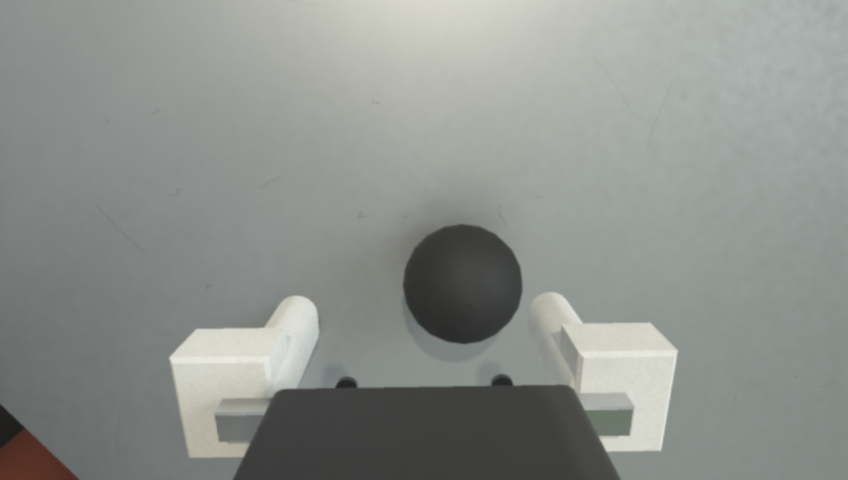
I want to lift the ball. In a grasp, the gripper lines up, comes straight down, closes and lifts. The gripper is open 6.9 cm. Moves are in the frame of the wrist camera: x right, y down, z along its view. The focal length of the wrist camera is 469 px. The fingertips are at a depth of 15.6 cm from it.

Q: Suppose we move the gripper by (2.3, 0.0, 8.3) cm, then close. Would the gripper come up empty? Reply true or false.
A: false

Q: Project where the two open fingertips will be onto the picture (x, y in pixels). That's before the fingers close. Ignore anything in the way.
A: (401, 291) and (537, 289)

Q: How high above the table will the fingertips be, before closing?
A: 3.6 cm
